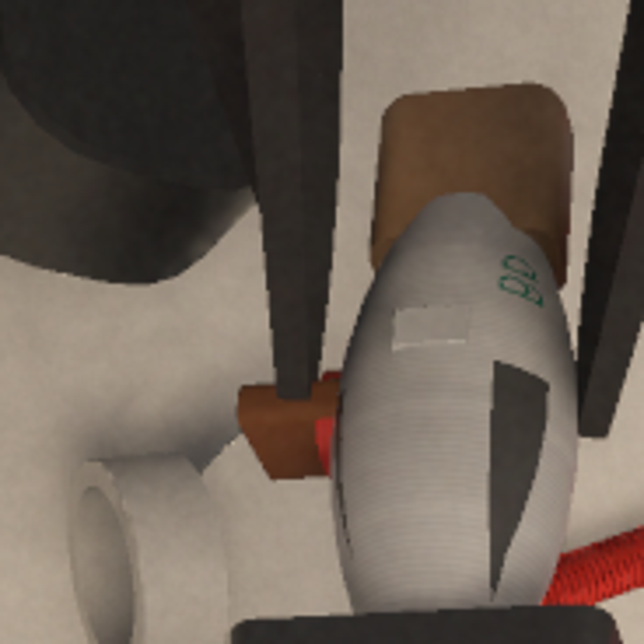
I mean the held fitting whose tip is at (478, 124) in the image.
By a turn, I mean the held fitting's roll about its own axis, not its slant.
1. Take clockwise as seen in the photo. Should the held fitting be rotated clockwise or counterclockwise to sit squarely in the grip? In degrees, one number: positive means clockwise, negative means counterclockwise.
17
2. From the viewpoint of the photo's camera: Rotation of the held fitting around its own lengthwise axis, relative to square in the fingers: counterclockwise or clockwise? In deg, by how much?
counterclockwise, 17 deg
